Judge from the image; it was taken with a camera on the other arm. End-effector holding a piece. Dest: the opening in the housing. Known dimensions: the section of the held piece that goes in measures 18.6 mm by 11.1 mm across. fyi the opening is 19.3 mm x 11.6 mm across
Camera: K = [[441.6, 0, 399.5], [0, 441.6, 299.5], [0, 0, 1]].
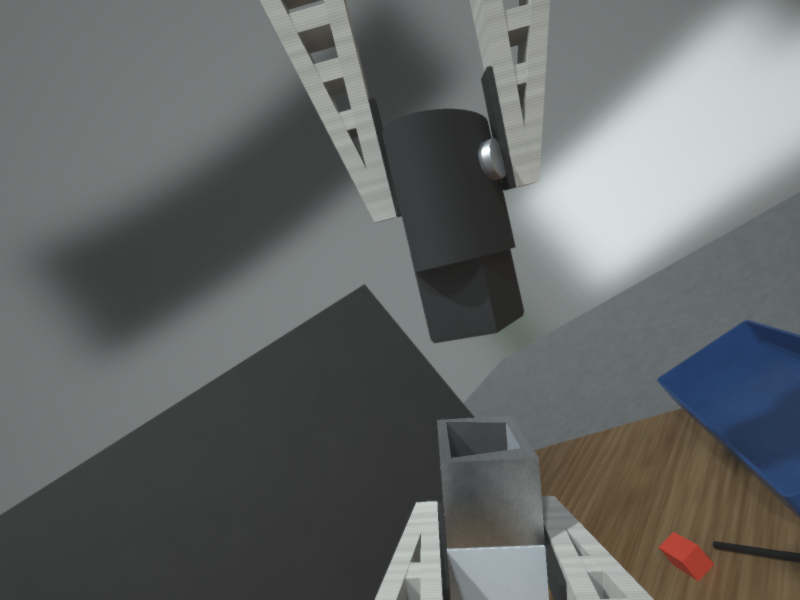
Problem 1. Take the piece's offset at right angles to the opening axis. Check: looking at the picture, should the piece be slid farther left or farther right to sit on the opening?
Farther left

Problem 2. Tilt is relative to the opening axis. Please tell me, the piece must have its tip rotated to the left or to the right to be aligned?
To the left.

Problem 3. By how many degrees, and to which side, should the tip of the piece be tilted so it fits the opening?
8° to the left

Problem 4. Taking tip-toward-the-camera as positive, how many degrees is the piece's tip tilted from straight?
-4 degrees

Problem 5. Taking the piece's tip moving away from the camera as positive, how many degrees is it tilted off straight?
4°
